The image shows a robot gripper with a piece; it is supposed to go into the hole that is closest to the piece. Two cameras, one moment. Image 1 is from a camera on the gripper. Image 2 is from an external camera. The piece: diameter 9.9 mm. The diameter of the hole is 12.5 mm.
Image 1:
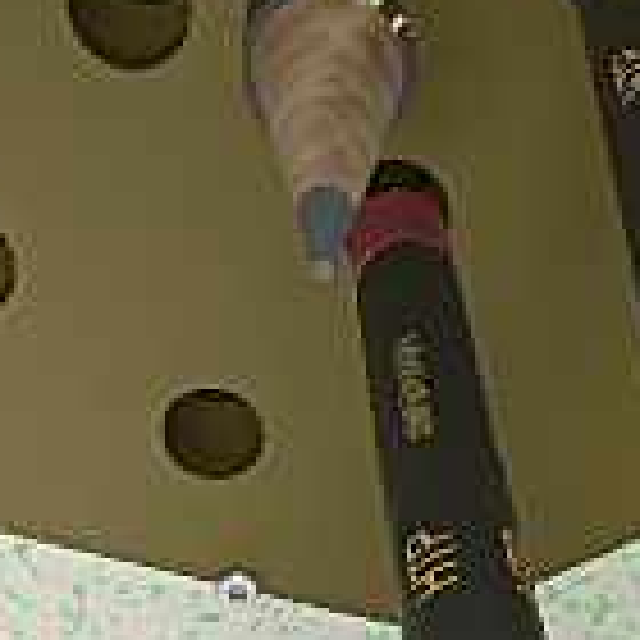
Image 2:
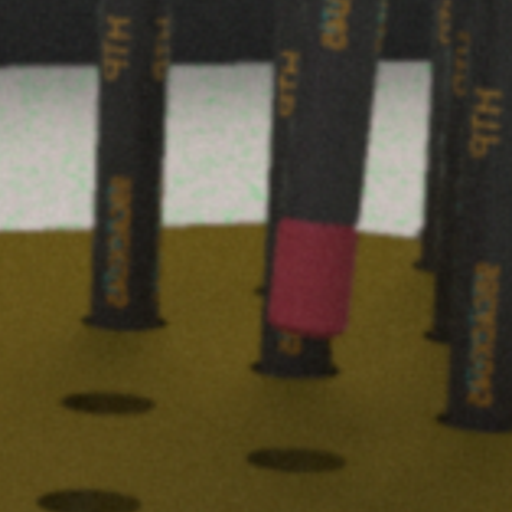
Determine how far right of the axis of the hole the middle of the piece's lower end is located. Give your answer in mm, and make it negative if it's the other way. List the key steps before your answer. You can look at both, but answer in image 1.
Leading end at (396, 236), hole at (393, 217)
Gap along the axis ≈ 14.9 mm
Pushed straight in, it lands at (395, 170)
Its miss has a component of 2.7 px right
Scale that way ≈ 9.26 px/mm
Offset = 2.7 / 9.26 = 0.3 mm
Answer: +0.3

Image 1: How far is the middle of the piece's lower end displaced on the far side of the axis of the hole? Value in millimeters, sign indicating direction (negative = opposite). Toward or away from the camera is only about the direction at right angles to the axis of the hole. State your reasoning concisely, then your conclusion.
Image 1: leading end at (396, 236), hole at (393, 217)
Image 2: leading end at (306, 332), hole at (296, 460)
Let g be the gap along the axis, d the offset away from image 1's camera, and s the offset to the right in image 1
s ≈ 0.3 mm
In image 1 it looks 1.8 mm out along the axis: 0.43 g + 0.9 d = 1.8
In image 2 it looks 15.7 mm out along the axis: 0.97 g - 0.25 d - 0.01 s = 15.7
Solving: g = 14.9 mm, d = -5.1 mm
Answer: -5.1

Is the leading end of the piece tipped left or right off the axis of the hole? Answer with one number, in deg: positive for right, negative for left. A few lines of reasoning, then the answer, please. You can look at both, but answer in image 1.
Leading end at (396, 236)
50 mm back along its center line: (441, 469)
If it were straight, that would be at (405, 523)
The difference has a component of 37.0 px right
At about 12.32 px/mm, that's 37.0 / 12.32 = 3.0 mm
Its back end leans asin(3.0 / 50) = 3° that way, so its leading end points left
Answer: -3

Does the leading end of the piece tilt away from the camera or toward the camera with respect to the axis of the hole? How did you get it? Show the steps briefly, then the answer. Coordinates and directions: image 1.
Leading end at (396, 236)
50 mm back along its center line: (441, 469)
If it were straight, that would be at (405, 523)
The difference has a component of 50.7 px toward the camera
At about 10.62 px/mm, that's 50.7 / 10.62 = 4.8 mm
Its back end leans asin(4.8 / 50) = 6° that way, so its leading end points away from the camera
Answer: Away
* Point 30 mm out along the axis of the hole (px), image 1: (397, 359)
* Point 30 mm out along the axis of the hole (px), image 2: (308, 219)
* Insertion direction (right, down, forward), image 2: [-0.04, 0.97, 0.25]
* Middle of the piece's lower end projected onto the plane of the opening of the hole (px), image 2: (301, 450)
